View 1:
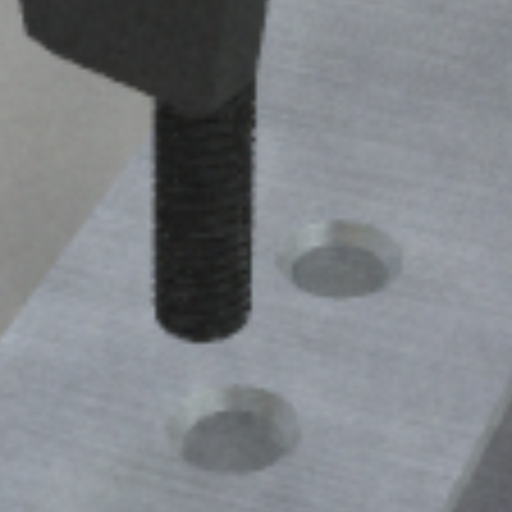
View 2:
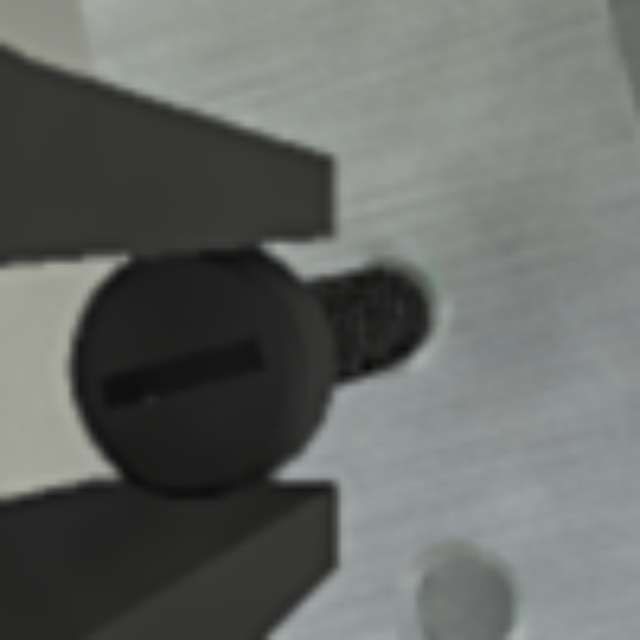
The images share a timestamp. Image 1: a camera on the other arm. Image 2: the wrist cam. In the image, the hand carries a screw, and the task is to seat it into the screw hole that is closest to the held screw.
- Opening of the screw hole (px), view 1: (234, 428)
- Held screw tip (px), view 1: (202, 315)
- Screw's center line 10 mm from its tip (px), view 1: (203, 206)
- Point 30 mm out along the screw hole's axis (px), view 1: (241, 106)
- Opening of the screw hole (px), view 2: (383, 309)
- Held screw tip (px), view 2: (382, 316)
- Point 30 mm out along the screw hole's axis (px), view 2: (235, 340)
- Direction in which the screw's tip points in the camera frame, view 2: [0.23, -0.03, 0.97]
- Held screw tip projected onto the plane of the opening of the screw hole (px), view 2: (423, 308)
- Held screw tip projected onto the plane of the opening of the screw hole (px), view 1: (201, 414)
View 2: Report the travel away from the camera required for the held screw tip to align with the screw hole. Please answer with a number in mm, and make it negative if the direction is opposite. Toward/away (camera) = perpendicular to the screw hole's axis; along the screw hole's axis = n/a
3.4
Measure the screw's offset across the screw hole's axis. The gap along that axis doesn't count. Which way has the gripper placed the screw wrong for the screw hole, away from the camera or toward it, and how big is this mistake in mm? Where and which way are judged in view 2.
Toward the camera, 3.4 mm.
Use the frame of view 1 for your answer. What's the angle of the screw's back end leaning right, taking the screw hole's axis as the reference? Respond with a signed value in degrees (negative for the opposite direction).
0.1
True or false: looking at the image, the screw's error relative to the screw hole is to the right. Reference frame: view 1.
False
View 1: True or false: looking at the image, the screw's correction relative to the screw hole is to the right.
True
